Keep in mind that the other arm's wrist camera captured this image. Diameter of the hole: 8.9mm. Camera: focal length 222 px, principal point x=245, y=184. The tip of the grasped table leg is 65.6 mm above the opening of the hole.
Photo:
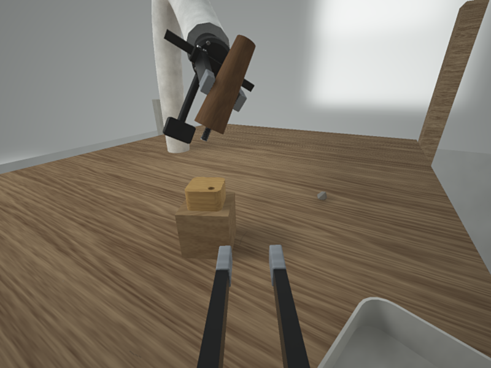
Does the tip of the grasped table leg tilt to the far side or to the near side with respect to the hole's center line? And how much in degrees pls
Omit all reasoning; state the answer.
Near side, 7 degrees
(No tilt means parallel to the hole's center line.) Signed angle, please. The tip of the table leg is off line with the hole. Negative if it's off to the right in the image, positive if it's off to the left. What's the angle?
28°
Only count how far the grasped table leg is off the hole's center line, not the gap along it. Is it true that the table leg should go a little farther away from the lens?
Yes
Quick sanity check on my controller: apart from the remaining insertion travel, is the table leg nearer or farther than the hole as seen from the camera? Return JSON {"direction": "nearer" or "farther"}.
{"direction": "nearer"}
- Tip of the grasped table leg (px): x=203, y=140
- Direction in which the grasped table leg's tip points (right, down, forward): [-0.43, 0.88, 0.19]
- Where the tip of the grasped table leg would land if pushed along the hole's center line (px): x=208, y=195
